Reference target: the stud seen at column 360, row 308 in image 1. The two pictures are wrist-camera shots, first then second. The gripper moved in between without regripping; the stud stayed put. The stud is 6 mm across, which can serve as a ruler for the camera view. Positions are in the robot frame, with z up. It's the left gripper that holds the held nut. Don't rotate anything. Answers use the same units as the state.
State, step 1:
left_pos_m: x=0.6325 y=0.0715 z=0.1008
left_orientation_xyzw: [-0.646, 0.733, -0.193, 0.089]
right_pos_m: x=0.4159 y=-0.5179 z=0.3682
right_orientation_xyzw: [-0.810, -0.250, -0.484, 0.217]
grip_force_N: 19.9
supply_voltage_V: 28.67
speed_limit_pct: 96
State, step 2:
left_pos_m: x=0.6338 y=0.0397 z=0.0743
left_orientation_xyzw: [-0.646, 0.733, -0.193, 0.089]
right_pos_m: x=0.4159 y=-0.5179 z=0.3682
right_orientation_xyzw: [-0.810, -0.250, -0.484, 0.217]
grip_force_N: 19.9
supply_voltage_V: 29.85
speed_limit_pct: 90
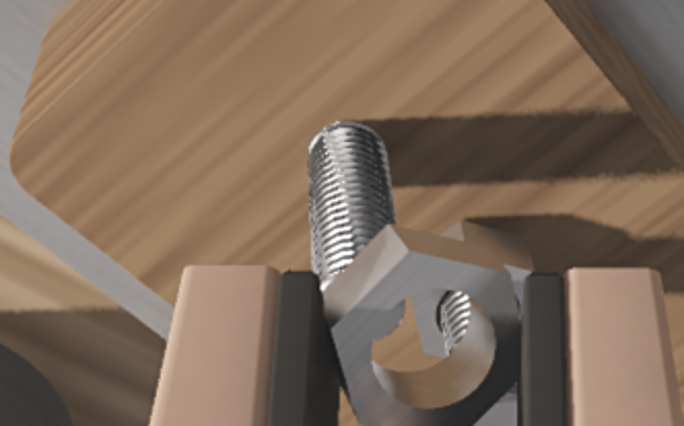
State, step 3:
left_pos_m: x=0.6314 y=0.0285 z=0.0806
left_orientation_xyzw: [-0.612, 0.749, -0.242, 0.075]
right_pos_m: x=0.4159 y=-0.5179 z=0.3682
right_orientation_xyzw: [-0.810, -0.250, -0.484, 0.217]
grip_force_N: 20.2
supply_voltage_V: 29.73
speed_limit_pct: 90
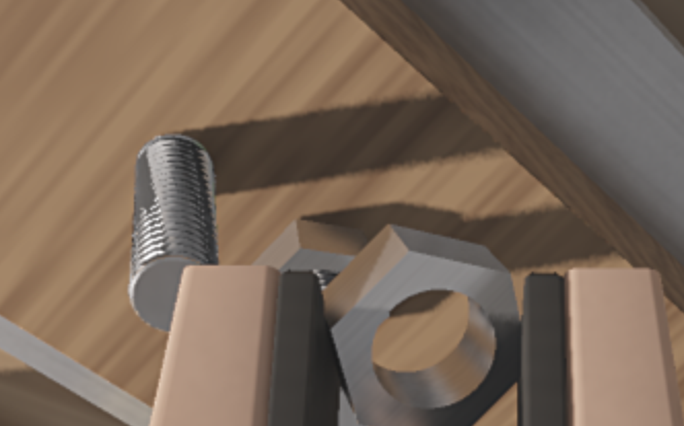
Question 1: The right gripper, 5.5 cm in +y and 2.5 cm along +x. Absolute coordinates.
x=0.4409 y=-0.4629 z=0.3682
